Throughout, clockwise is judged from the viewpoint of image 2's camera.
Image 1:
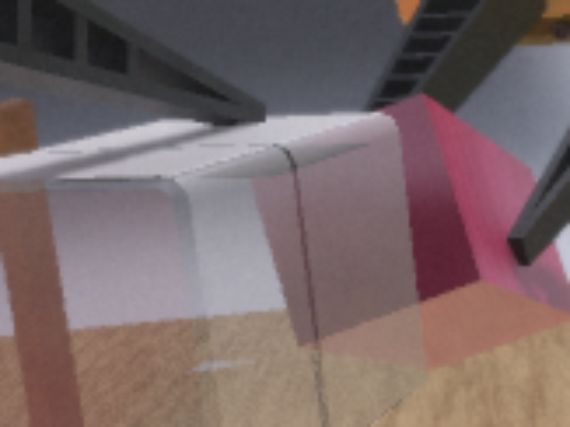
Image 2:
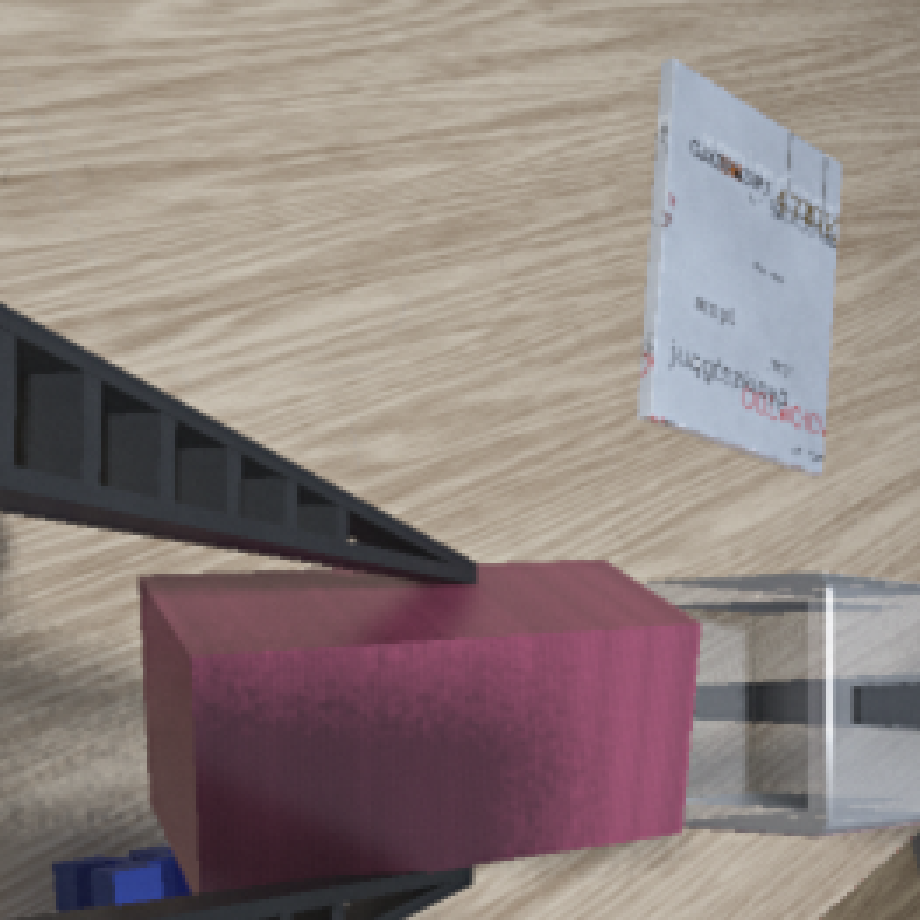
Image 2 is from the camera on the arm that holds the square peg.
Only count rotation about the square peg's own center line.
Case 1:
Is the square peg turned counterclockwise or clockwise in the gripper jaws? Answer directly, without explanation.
Clockwise
